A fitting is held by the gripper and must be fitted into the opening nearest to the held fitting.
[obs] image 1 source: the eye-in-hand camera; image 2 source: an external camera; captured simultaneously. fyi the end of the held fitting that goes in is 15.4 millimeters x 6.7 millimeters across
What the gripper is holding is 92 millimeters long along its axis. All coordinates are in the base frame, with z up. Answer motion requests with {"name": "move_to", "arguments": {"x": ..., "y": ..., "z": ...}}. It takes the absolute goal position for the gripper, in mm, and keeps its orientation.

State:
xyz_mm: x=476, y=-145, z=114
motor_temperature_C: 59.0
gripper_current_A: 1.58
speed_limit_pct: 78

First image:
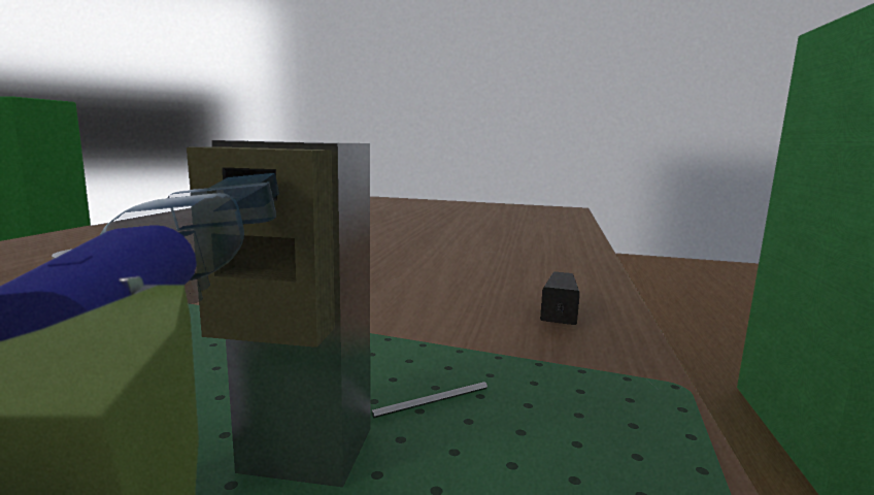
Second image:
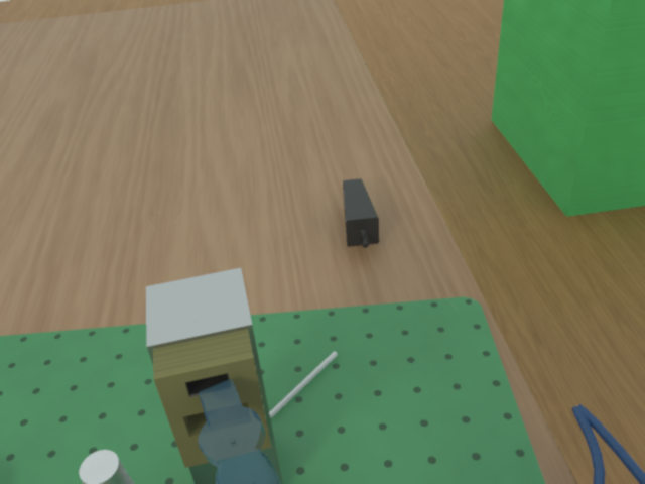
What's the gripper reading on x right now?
476
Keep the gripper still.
{"name": "move_to", "arguments": {"x": 476, "y": -145, "z": 114}}
